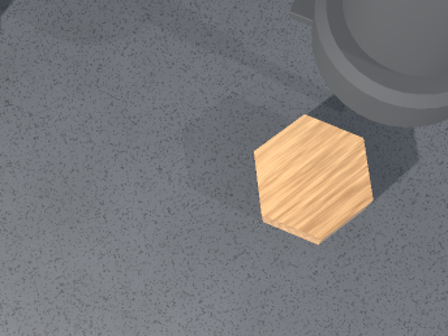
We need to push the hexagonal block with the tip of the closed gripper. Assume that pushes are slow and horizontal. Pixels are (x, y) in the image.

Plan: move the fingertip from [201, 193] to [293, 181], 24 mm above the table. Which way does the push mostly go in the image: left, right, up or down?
right

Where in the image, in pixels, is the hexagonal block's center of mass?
[311, 181]

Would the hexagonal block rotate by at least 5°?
No.
